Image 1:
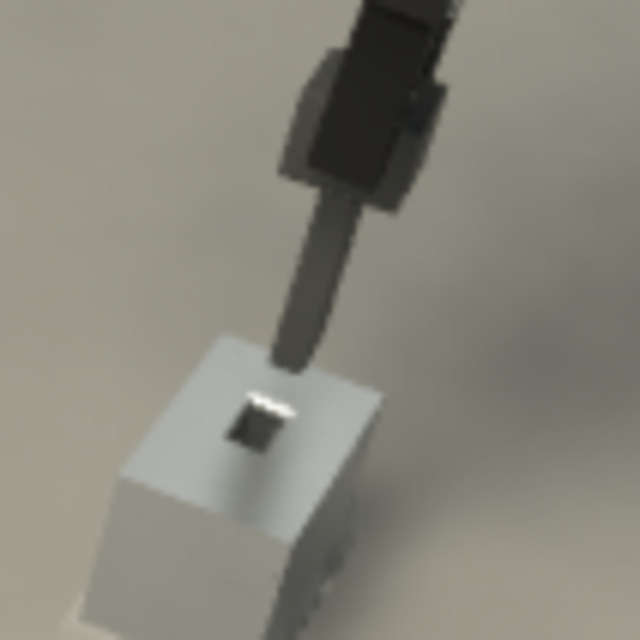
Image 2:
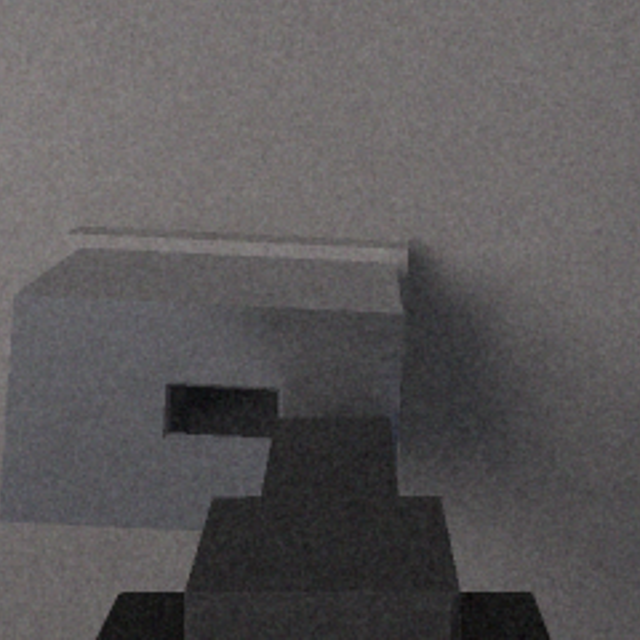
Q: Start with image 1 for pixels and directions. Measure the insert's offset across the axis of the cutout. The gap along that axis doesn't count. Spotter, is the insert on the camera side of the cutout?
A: No
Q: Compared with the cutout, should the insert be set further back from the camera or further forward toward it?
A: Further forward
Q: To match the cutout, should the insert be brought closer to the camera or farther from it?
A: Closer
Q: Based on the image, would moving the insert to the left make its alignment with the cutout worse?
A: No
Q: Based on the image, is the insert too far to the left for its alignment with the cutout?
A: No
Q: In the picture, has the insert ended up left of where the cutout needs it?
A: No
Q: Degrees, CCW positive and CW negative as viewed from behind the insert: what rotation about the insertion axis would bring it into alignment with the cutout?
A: -3°
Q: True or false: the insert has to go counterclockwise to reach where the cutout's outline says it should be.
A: False.
